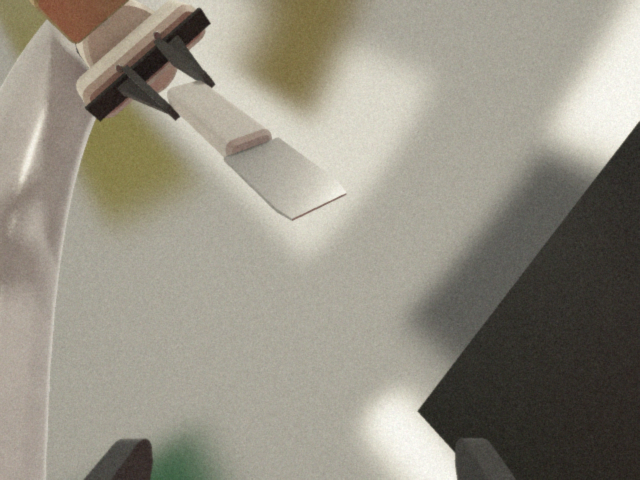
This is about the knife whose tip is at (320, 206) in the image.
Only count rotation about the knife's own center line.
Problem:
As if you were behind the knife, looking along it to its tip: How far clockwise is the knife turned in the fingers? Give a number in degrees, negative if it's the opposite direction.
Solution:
-25
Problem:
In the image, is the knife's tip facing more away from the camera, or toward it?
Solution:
toward
